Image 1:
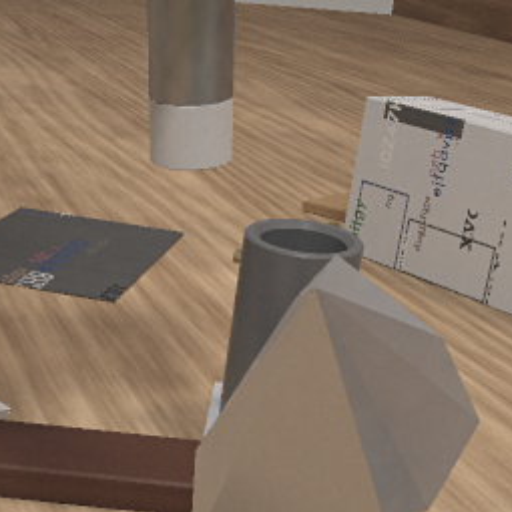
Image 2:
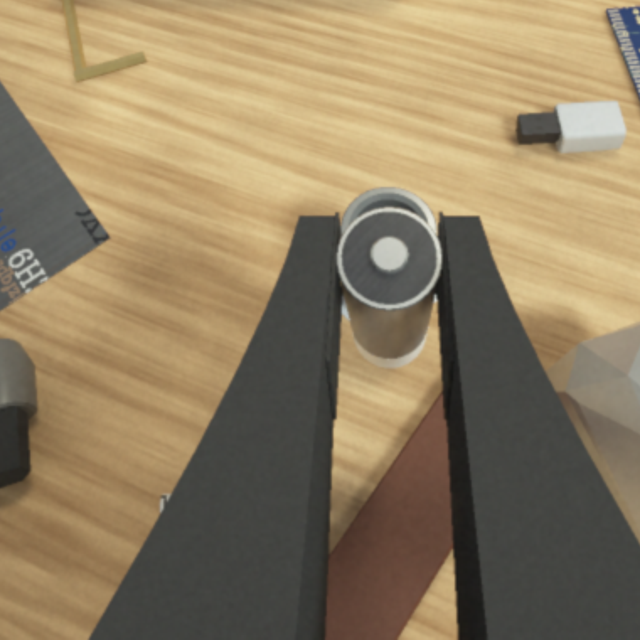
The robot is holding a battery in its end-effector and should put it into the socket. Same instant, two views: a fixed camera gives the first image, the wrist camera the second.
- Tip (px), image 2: [389, 330]
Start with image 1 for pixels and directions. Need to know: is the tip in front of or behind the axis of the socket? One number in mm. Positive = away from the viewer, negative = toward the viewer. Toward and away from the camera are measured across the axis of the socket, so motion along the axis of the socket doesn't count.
-19.1
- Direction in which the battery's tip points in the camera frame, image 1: [0.04, 0.86, 0.50]
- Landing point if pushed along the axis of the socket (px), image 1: [179, 254]
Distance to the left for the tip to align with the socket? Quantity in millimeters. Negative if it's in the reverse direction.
-22.3
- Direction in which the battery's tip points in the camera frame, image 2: [0.02, 0.43, 0.90]
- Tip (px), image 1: [190, 159]
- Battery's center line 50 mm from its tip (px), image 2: [389, 256]
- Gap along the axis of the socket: 17.1 mm
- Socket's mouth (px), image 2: [388, 228]
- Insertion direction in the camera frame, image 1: [-0.07, 0.87, 0.49]
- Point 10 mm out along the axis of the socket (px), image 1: [312, 185]
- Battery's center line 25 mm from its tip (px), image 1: [191, 9]
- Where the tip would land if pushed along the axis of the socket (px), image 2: [386, 354]
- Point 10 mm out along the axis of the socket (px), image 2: [390, 210]
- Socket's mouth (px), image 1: [304, 236]
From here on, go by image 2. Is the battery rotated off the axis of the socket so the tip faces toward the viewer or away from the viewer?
Away
